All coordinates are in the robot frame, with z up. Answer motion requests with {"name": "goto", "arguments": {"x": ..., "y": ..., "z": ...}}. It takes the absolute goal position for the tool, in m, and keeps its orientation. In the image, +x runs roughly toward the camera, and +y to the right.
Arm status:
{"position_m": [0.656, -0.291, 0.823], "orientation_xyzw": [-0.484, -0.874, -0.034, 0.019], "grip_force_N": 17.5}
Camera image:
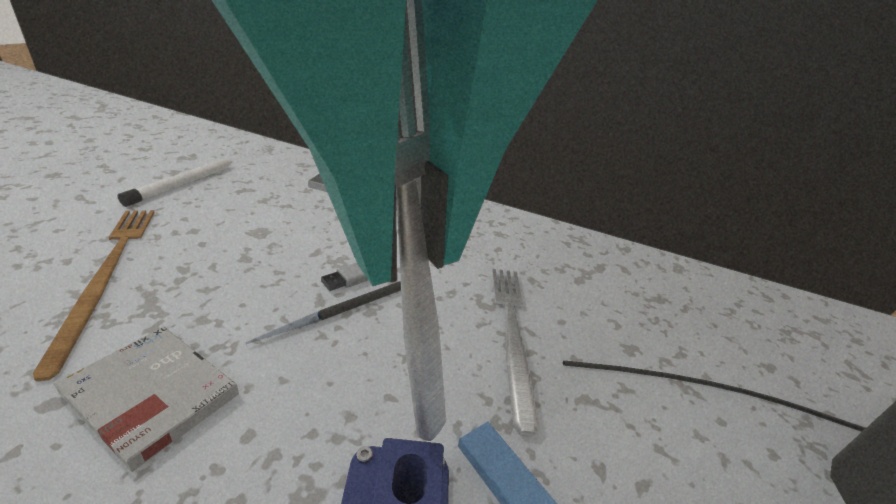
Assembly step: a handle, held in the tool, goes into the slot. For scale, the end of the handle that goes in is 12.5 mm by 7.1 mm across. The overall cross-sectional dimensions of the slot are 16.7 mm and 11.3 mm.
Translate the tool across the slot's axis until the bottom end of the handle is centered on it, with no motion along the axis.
{"name": "goto", "arguments": {"x": 0.671, "y": -0.297, "z": 0.823}}
